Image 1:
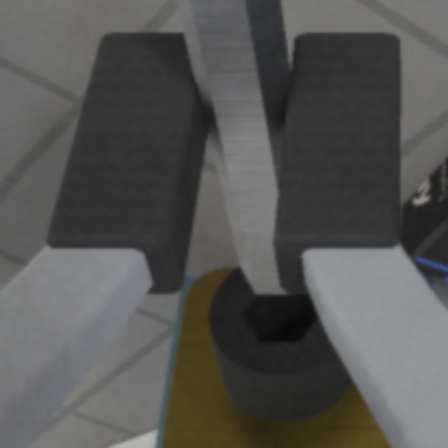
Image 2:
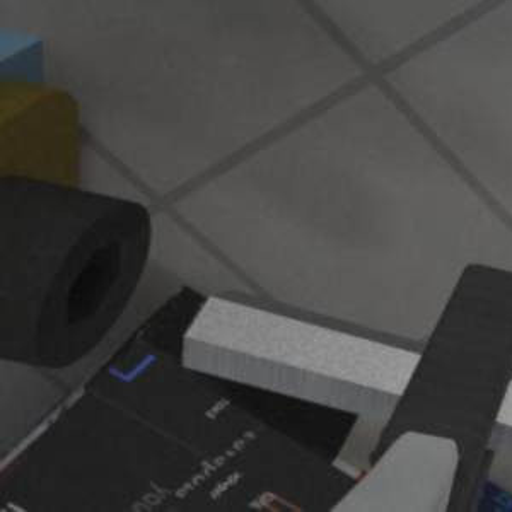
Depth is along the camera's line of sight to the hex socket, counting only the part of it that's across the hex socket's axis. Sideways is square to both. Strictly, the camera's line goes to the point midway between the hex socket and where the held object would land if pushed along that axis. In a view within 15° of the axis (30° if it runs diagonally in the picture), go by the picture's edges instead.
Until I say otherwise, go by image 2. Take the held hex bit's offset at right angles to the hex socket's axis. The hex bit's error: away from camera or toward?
Toward the camera.
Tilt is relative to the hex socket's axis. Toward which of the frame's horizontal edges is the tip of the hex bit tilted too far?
Toward the top edge
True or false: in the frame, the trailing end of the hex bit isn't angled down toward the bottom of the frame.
False
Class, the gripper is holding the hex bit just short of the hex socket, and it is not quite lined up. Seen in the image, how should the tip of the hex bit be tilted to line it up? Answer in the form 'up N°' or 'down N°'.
down 3°
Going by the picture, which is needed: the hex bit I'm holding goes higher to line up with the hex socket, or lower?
higher
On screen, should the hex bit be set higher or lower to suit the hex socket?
higher
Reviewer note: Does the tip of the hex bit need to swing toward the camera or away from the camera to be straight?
The tip needs to swing 3° toward the camera.
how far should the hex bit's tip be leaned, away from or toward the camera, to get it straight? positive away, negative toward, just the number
-3°
